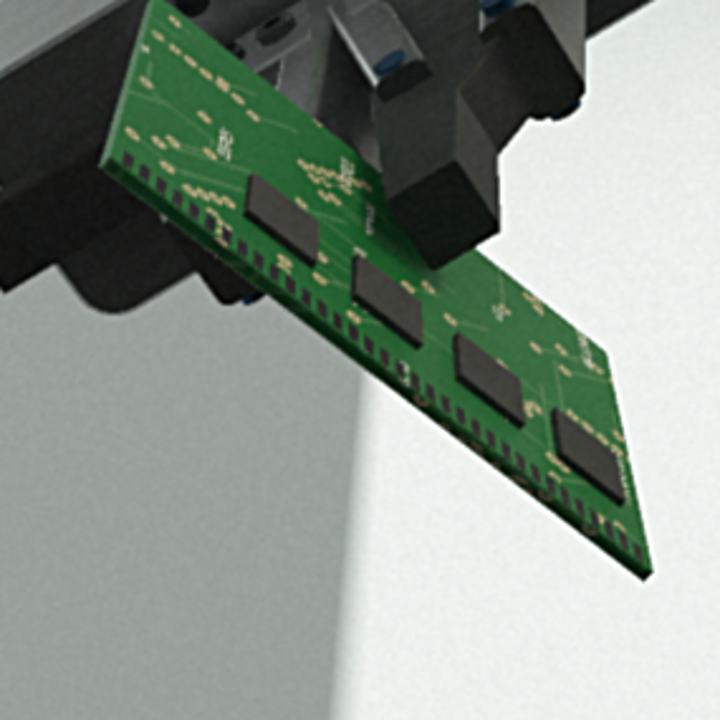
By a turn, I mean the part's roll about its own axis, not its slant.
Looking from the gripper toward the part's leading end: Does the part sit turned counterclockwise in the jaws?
No
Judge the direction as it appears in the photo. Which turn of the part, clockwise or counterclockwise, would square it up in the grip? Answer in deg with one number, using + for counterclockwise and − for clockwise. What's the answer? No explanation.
-18
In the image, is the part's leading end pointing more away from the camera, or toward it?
Toward
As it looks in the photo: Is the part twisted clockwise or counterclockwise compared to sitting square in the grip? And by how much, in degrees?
18° counterclockwise
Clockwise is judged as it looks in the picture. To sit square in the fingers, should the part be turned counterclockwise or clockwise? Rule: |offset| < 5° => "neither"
Clockwise
